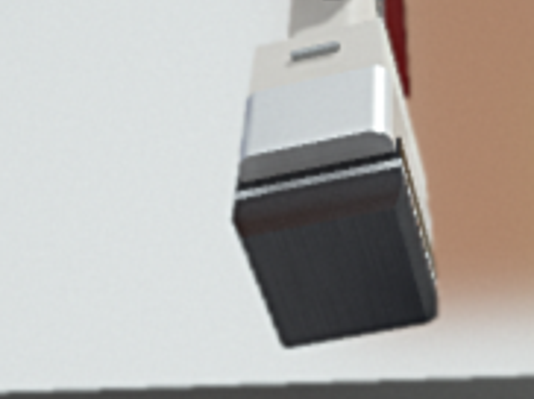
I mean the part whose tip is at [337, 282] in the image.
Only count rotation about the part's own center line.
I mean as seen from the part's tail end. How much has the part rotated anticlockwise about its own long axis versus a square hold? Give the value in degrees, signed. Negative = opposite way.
-10
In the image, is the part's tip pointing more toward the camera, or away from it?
Toward
